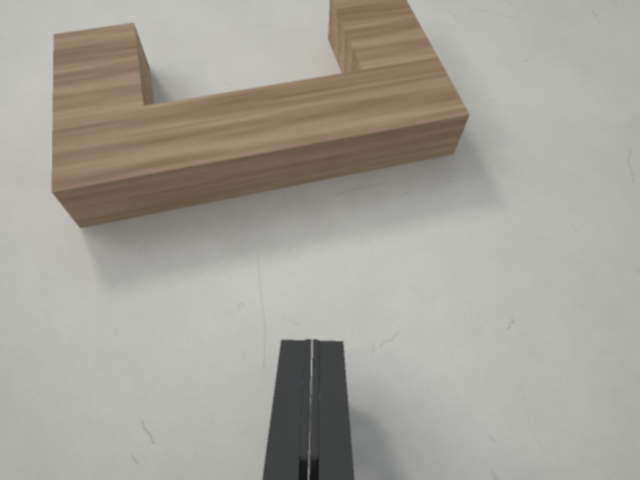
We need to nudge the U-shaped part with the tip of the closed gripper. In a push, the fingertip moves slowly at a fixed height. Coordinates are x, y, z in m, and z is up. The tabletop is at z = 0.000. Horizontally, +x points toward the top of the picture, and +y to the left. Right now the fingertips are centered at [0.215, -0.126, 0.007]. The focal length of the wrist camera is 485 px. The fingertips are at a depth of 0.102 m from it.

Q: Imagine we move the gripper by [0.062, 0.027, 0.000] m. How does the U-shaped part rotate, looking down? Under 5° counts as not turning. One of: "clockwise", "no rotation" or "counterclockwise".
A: clockwise
